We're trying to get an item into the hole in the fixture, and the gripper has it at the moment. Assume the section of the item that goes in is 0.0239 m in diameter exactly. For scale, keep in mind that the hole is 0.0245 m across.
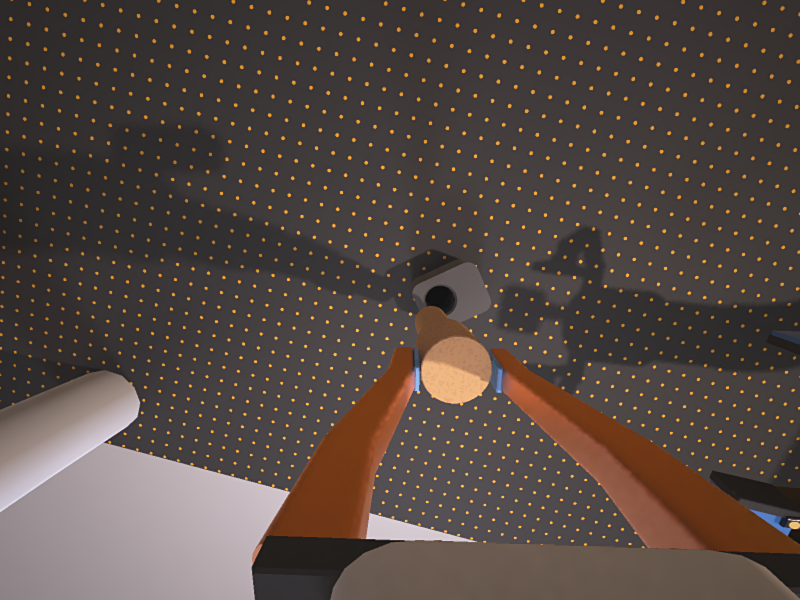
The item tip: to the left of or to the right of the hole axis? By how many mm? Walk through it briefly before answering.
Leading end at (430, 321), hole at (440, 300)
Gap along the axis ≈ 25.5 mm
Pushed straight in, it lands at (428, 313)
Its miss has a component of 11.6 px to the left
Scale that way ≈ 1.22 px/mm
Offset = 11.6 / 1.22 = 9.5 mm
Answer: 9.5 mm left

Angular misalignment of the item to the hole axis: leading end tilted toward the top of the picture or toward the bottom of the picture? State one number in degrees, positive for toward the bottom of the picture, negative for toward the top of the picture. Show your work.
Leading end at (430, 321)
50 mm back along its center line: (441, 342)
If it were straight, that would be at (436, 342)
The difference has a component of 0.7 px toward the top of the picture
At about 1.63 px/mm, that's 0.7 / 1.63 = 0.4 mm
Its back end leans asin(0.4 / 50) = 0° that way
Answer: 0

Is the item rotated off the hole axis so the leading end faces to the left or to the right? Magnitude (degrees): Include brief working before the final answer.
Leading end at (430, 321)
50 mm back along its center line: (441, 342)
If it were straight, that would be at (436, 342)
The difference has a component of 5.5 px to the right
At about 1.71 px/mm, that's 5.5 / 1.71 = 3.2 mm
Its back end leans asin(3.2 / 50) = 4° that way, so its leading end points to the left
Answer: 4 deg left

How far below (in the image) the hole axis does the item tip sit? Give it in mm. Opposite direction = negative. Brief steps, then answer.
Leading end at (430, 321), hole at (440, 300)
Gap along the axis ≈ 25.5 mm
Pushed straight in, it lands at (428, 313)
Its miss has a component of 12.9 px toward the bottom of the picture
Scale that way ≈ 1.19 px/mm
Offset = 12.9 / 1.19 = 10.8 mm
Answer: 10.8
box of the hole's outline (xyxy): [425, 285, 455, 315]
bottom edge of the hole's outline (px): (439, 315)
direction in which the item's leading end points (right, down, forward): [-0.03, -0.18, 0.98]
